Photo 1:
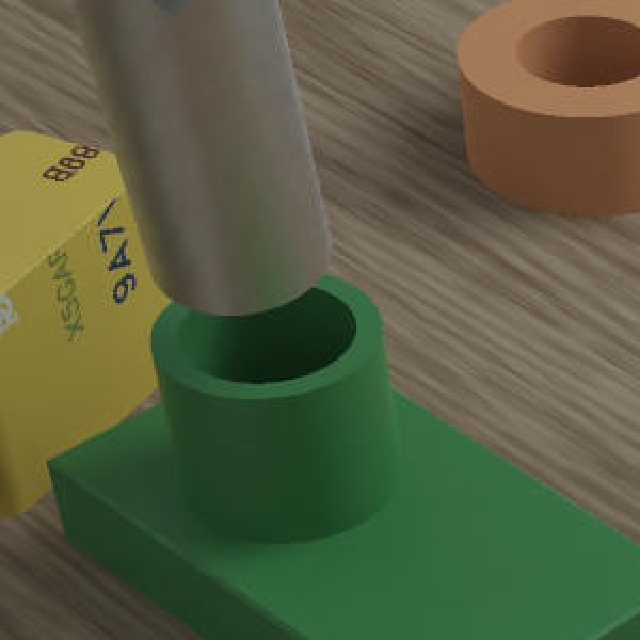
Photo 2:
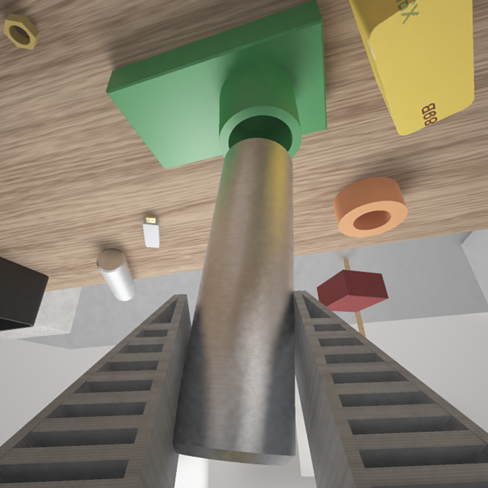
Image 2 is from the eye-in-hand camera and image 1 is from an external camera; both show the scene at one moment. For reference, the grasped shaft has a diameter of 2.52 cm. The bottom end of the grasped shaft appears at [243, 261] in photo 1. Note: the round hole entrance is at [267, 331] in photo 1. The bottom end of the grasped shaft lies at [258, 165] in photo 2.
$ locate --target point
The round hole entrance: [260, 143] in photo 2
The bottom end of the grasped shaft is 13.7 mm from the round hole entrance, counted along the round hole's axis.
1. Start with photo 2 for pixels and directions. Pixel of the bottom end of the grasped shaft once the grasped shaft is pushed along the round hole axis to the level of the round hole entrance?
[256, 138]

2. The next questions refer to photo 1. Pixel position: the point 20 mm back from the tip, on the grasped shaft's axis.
[214, 150]

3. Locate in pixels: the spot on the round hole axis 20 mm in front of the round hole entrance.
[246, 213]

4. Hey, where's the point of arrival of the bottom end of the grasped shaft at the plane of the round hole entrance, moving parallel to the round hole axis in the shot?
[257, 342]

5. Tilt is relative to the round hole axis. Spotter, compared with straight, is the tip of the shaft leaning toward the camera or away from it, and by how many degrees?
Away from the camera, 8°

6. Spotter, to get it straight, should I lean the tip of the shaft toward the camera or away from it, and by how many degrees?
Toward the camera, 8°

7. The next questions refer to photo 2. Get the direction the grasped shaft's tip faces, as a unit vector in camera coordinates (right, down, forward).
[0.09, -0.82, 0.56]

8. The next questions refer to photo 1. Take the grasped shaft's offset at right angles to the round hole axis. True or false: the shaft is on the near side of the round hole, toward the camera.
True

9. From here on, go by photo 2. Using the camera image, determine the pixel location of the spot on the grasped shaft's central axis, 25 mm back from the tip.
[253, 217]

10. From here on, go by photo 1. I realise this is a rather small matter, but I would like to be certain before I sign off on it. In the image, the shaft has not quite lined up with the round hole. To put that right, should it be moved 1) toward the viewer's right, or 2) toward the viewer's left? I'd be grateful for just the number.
1

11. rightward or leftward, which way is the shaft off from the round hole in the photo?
leftward

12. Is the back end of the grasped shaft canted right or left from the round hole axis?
Left

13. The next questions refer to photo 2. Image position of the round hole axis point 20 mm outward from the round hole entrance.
[263, 182]

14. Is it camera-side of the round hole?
Yes.

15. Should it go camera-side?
No.
